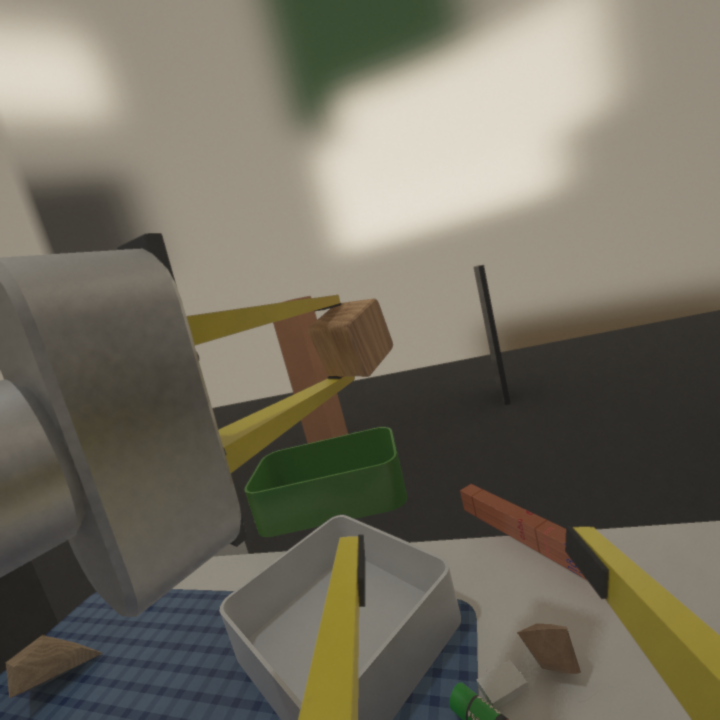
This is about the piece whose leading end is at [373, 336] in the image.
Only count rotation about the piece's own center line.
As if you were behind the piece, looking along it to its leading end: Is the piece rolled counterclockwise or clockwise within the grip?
clockwise

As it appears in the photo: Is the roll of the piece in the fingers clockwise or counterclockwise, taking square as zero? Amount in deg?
counterclockwise, 17 degrees
